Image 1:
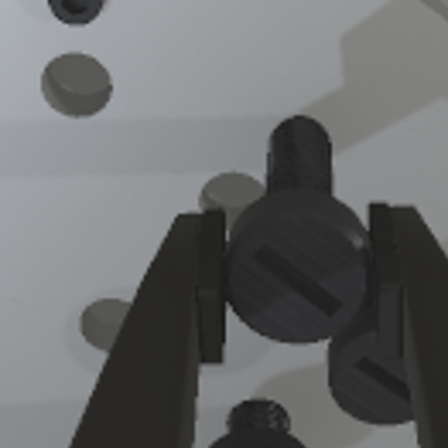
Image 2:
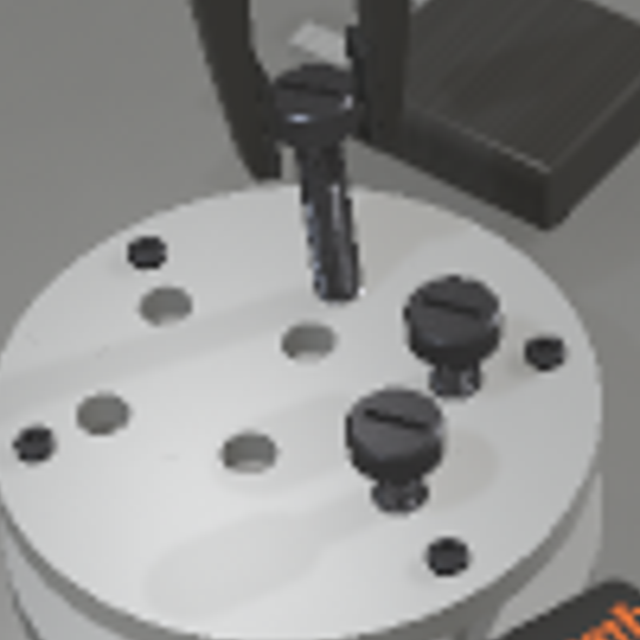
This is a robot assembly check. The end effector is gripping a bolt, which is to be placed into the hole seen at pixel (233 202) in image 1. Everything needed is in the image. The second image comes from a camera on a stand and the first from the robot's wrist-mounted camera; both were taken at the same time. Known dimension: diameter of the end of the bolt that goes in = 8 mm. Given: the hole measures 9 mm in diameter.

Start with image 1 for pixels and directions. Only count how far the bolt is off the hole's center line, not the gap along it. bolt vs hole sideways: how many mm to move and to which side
8.3 mm, left
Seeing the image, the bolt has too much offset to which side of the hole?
The right
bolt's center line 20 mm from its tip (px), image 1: (299, 203)
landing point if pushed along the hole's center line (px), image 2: (339, 292)
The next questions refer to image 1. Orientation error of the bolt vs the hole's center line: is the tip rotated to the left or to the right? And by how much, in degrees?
1° right
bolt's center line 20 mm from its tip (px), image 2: (325, 194)
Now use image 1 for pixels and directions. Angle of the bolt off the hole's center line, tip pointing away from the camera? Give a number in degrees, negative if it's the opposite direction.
7
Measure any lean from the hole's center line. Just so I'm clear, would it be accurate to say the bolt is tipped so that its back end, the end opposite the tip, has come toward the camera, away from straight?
Yes
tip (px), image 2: (339, 289)
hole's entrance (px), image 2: (308, 342)
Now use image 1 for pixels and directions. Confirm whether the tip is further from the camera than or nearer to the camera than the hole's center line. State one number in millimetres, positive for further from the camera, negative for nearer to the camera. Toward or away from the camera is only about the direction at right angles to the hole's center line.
-8.8
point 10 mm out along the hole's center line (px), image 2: (305, 299)
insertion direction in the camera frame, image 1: [-0.04, -0.32, 0.95]
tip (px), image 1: (299, 144)
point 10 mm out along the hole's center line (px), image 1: (232, 242)
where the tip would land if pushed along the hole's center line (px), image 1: (299, 142)
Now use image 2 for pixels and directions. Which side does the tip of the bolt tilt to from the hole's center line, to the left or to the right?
right
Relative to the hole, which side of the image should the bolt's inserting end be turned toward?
Left
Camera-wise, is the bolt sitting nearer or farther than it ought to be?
farther
